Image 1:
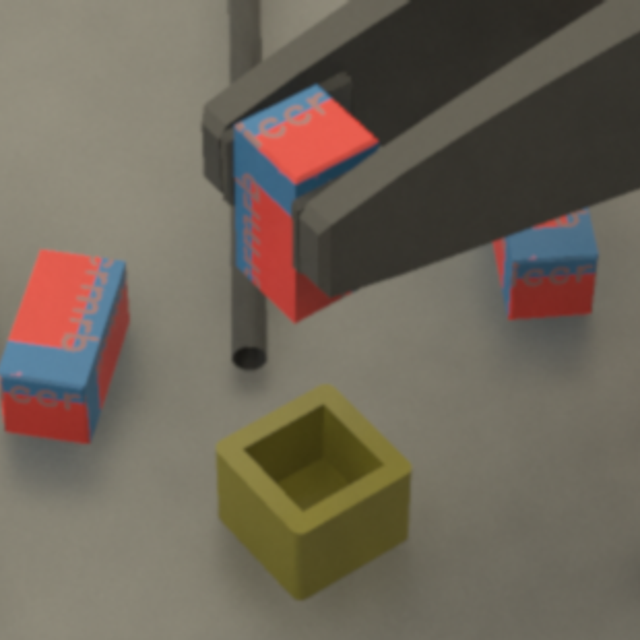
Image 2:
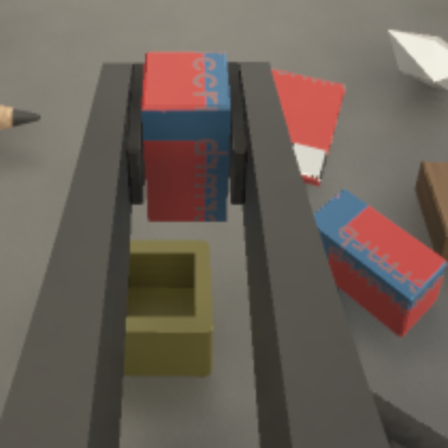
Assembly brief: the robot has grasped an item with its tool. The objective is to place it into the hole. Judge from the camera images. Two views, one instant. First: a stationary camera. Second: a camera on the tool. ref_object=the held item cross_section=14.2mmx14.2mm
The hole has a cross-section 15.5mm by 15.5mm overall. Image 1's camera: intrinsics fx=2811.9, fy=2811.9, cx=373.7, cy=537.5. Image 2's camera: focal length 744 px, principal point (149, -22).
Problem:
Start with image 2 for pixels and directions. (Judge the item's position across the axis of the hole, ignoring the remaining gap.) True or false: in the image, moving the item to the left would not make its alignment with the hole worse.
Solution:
True
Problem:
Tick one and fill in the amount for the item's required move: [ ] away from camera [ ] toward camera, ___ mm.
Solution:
Away from camera, 3.2 mm
